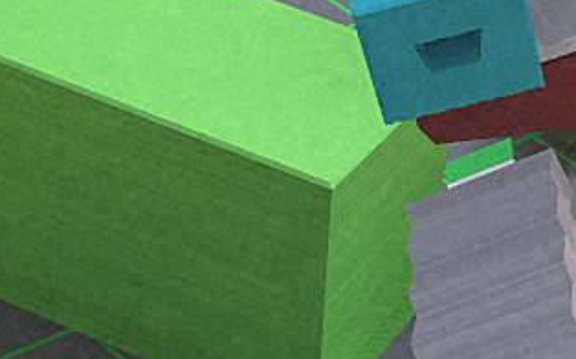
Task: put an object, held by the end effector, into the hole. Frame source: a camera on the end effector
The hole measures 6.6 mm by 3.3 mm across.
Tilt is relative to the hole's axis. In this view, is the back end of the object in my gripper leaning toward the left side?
Yes

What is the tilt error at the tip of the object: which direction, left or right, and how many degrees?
Right, 5°

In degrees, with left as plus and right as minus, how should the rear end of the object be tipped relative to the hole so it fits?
-5°

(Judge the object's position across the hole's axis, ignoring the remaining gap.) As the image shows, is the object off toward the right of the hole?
Yes

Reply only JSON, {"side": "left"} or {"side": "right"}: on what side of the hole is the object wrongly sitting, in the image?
{"side": "right"}

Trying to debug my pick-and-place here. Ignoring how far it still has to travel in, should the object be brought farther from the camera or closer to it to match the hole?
Closer

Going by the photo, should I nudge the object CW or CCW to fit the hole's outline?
Nudge it 13° CW.

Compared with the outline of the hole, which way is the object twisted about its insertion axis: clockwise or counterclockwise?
It's twisted counterclockwise.
